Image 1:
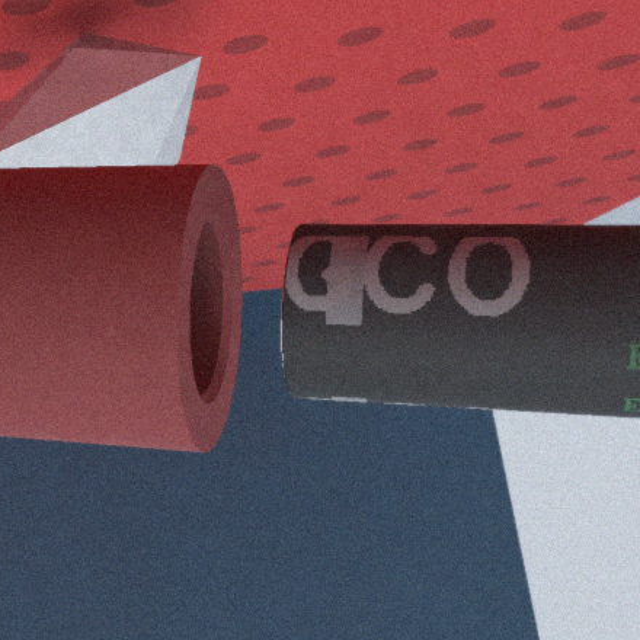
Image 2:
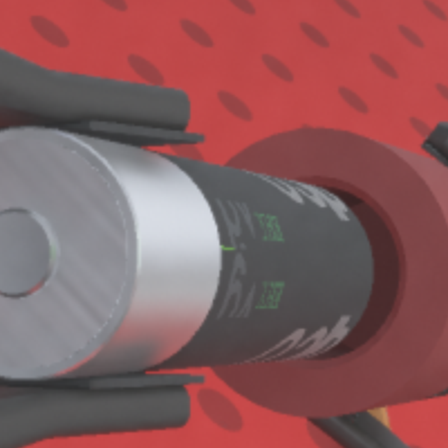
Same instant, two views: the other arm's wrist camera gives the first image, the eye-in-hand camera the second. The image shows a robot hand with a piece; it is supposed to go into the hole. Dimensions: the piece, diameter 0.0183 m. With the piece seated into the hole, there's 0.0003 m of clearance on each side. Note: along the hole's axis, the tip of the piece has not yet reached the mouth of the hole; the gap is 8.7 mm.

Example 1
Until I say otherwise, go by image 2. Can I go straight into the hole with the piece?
Yes. It's lined up and straight, so guide it straight in.
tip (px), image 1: [294, 311]
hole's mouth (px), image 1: [212, 308]
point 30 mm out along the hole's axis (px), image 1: [517, 317]
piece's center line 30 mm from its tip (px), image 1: [618, 320]
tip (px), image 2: [288, 271]
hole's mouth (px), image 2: [311, 272]
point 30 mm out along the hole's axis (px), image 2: [220, 266]
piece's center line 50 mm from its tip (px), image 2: [101, 258]
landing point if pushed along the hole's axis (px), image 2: [311, 272]
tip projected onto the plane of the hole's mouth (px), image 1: [212, 308]
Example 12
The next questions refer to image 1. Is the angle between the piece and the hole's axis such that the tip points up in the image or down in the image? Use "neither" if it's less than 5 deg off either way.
neither
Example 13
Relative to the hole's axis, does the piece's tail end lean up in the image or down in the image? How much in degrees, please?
0 deg
